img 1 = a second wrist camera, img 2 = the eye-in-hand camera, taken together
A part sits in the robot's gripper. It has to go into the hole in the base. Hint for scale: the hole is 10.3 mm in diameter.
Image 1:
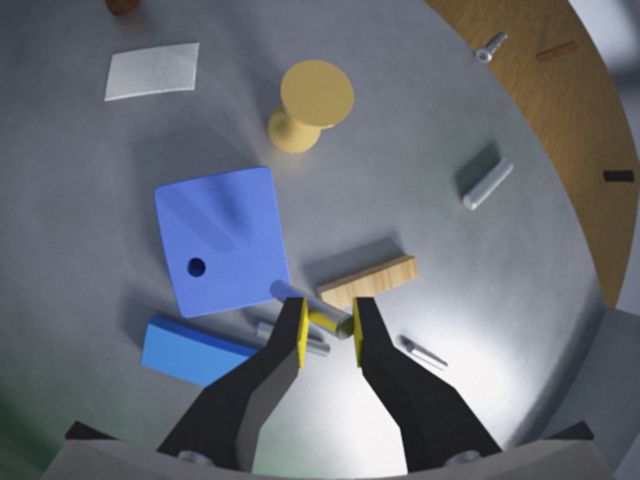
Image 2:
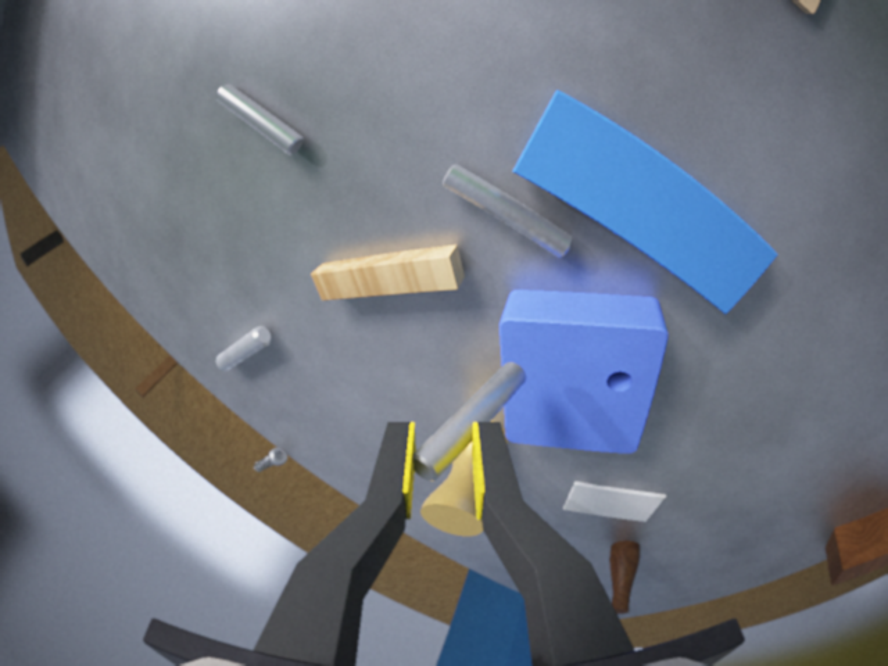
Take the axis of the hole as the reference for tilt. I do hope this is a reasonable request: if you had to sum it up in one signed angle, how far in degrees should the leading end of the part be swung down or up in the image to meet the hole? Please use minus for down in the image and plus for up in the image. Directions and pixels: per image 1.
-2°

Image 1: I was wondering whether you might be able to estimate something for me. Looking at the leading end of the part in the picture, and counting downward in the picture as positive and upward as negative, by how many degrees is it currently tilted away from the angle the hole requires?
-2°

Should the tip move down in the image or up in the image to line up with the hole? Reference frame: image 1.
up

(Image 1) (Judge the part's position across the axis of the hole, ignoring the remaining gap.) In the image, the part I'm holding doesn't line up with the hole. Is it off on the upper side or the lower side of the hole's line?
lower

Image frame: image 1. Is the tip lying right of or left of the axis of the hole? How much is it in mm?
right, 40 mm

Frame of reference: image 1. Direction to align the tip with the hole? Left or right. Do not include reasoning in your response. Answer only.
left

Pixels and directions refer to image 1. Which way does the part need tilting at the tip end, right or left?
Right

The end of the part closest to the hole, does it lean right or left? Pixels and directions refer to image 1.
It leans left.
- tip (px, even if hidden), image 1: (277, 288)
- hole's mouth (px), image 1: (196, 267)
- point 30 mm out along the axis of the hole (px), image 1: (185, 282)
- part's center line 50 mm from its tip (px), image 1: (347, 328)
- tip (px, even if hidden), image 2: (515, 372)
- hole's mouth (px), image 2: (619, 381)
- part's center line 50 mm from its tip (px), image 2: (421, 469)
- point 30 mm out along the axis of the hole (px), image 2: (621, 441)
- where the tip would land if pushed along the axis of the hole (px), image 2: (522, 344)
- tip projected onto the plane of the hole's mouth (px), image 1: (273, 280)

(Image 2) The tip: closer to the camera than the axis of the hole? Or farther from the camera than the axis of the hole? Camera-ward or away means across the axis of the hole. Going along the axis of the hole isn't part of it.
closer
